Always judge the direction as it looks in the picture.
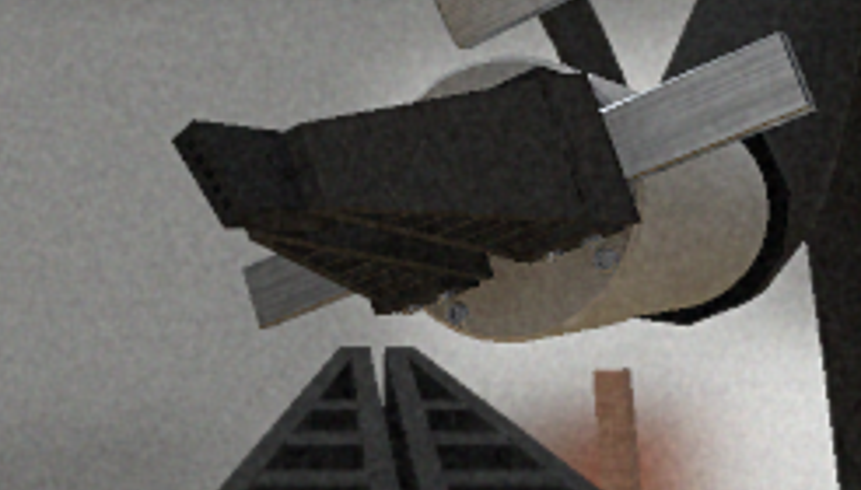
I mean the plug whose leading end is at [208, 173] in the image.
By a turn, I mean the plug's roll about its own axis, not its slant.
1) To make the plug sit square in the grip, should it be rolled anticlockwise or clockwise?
Clockwise

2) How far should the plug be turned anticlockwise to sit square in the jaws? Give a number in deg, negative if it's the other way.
-15
